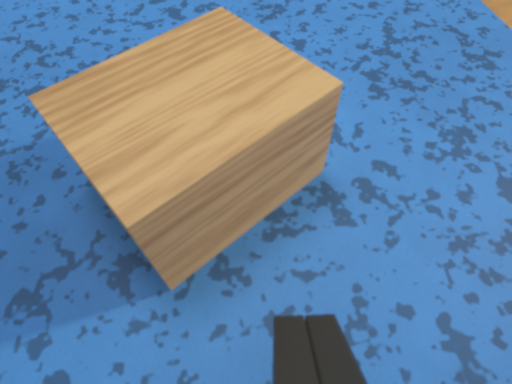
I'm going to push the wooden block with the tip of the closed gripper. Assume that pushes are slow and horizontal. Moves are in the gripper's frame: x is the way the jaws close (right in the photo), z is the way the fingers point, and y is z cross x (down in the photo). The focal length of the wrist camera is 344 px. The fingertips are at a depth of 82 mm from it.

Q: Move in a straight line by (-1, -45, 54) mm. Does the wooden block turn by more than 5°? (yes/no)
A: yes

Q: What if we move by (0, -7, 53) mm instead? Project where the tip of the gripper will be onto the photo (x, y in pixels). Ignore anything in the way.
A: (284, 232)
